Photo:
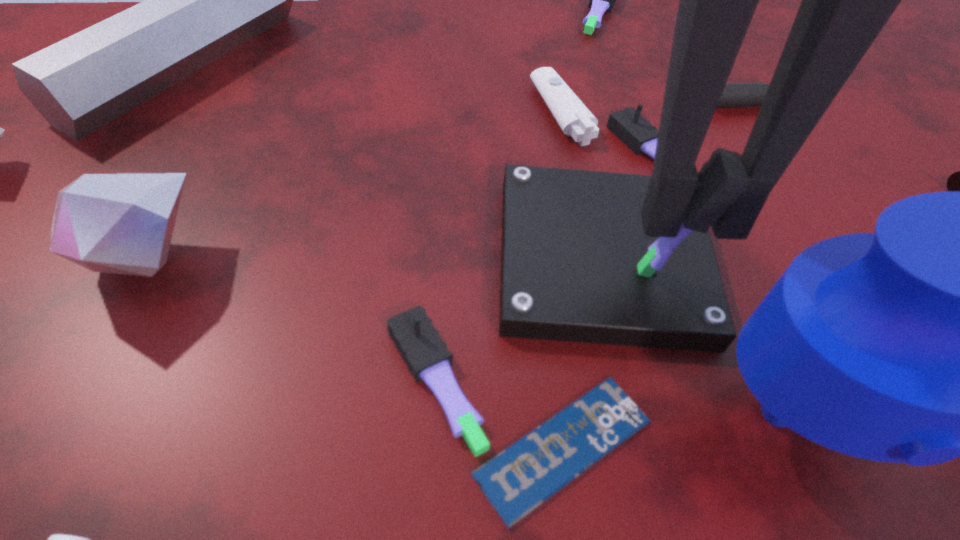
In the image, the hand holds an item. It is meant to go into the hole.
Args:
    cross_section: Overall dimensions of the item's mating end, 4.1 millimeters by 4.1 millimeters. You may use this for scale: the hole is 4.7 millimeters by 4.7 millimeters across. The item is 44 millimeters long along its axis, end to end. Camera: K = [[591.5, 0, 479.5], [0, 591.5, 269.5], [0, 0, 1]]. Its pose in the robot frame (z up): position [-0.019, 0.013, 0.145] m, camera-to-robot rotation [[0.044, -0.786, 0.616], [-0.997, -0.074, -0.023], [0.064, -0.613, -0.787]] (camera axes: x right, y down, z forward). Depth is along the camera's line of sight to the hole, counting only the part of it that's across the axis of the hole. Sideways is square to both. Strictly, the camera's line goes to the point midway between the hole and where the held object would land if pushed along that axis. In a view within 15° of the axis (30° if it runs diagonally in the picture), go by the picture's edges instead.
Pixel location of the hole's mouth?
(648, 271)
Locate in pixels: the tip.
(643, 271)
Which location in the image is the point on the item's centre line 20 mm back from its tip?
(679, 228)
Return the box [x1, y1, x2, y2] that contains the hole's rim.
[639, 264, 657, 277]
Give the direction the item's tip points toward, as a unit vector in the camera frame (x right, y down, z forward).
[-0.27, 0.58, 0.77]
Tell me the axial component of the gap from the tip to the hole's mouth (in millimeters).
0.6 mm
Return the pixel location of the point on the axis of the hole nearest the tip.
(648, 269)
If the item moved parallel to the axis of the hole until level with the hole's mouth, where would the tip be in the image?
(643, 272)
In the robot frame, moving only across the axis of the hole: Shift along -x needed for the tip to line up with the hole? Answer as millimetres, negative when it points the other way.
-0.6
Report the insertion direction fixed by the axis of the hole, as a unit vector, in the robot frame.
[0.00, 0.00, -1.00]
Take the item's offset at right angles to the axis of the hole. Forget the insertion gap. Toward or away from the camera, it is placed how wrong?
Too much toward the camera
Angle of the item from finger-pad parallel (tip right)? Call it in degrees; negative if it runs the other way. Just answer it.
-16
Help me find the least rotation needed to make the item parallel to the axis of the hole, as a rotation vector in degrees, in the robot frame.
[-12, 1, 0]
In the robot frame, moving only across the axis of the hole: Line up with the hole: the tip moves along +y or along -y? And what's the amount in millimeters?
-y, 1.6 mm
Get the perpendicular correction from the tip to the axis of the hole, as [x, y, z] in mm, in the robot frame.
[0.6, -1.6, 0.0]
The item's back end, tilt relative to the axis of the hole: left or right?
Right
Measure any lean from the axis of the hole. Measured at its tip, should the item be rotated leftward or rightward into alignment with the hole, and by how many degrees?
Rightward, 11°
